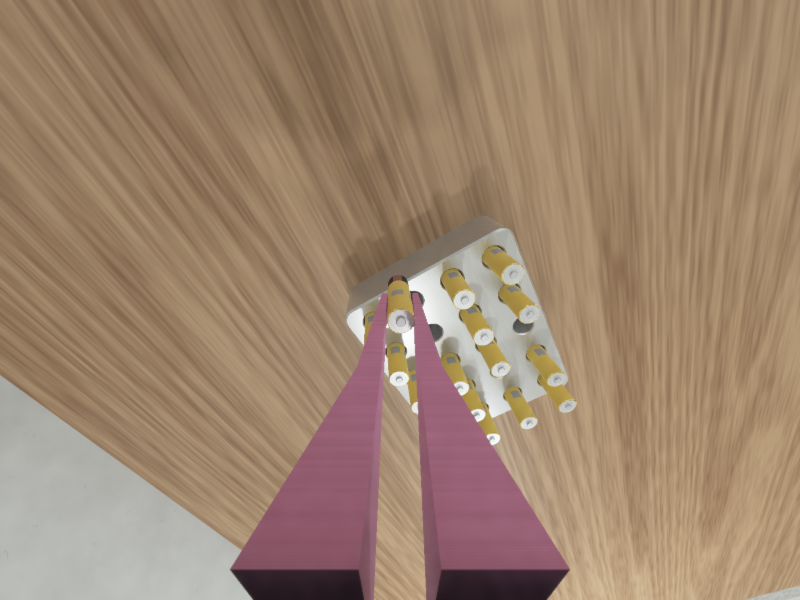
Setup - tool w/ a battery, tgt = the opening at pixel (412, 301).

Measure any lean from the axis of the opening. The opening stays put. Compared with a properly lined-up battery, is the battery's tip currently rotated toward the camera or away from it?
The tip is rotated 6° away from the camera.

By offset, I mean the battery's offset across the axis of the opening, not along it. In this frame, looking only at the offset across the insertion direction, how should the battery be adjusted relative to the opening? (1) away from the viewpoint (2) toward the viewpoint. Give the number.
1

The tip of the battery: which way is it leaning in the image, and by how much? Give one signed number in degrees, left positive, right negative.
-2°

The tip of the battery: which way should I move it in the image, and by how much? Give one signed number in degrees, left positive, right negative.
2°

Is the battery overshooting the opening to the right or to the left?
left
